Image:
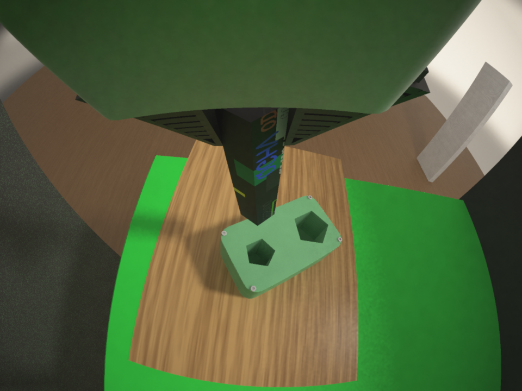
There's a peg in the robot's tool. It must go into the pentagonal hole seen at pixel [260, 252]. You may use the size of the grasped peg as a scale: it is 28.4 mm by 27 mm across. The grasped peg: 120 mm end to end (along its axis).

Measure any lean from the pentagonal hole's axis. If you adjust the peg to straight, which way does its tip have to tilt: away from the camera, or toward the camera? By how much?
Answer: Toward the camera, 13 degrees
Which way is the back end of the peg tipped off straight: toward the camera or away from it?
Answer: The back end is tipped toward the camera.
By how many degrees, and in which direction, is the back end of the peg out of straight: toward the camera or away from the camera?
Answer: 13°, toward the camera
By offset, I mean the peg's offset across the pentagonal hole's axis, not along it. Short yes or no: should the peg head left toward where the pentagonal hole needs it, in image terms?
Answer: No
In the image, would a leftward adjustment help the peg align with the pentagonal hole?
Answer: No
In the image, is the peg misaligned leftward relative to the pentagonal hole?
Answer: Yes
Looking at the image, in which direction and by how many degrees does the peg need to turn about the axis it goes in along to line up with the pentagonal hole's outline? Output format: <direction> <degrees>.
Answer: counterclockwise 28
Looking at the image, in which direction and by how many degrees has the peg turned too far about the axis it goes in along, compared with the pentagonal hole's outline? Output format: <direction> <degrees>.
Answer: clockwise 28
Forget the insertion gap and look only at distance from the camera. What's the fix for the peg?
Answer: Move it toward the camera.
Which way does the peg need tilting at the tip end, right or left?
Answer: Left
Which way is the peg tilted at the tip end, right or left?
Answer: Right
